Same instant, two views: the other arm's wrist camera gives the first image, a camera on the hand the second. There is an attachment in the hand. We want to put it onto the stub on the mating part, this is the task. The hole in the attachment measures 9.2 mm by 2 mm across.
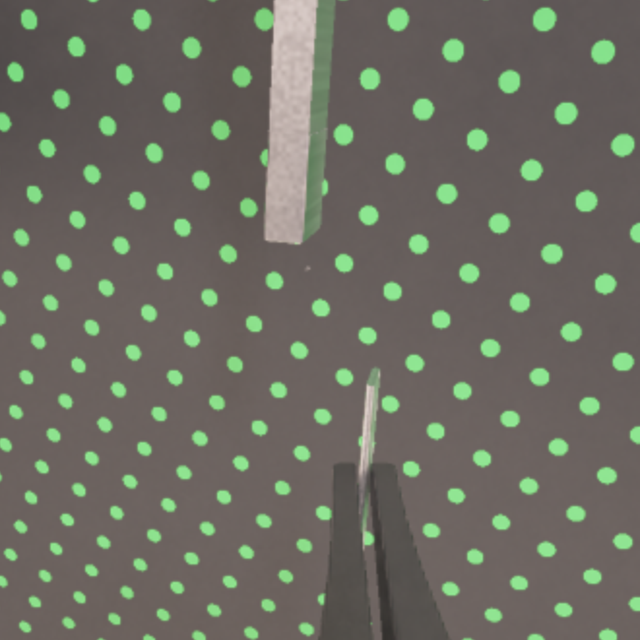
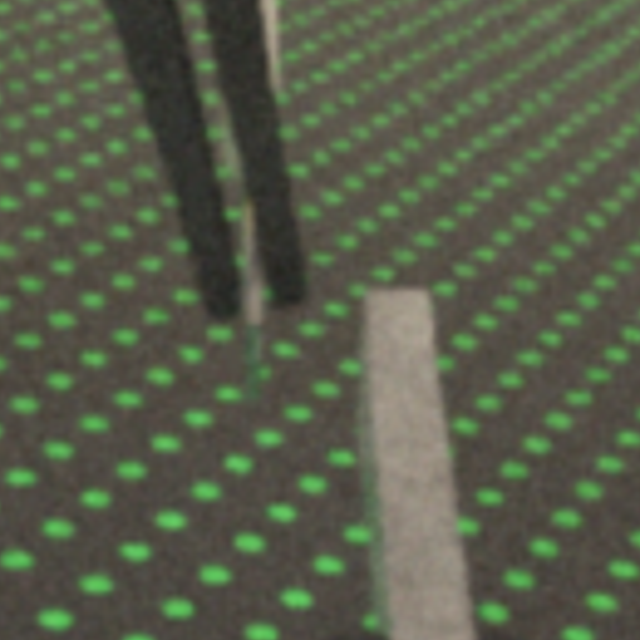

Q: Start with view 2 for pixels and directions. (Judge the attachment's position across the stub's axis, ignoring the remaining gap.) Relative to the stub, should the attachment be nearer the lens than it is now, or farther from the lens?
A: Farther
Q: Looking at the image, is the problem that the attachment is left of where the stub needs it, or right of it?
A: It's right of it.
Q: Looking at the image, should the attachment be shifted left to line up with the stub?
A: Yes
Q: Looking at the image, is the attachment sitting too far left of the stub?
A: No
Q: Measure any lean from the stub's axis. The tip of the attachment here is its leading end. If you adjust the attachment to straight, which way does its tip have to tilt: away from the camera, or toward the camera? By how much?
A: Away from the camera, 2 degrees
